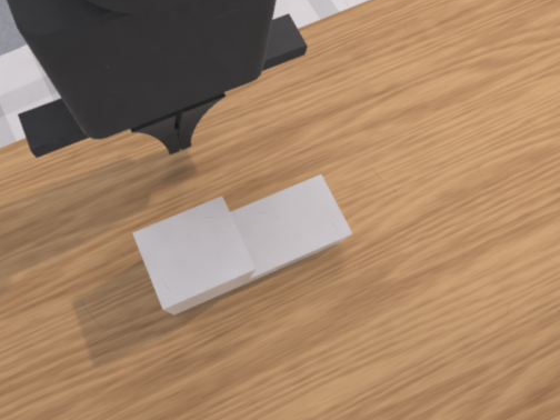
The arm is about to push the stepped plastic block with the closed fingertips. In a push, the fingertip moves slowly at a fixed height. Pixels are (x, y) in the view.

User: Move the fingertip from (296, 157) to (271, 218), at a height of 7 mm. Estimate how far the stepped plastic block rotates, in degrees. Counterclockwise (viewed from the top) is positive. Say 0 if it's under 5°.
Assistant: -16
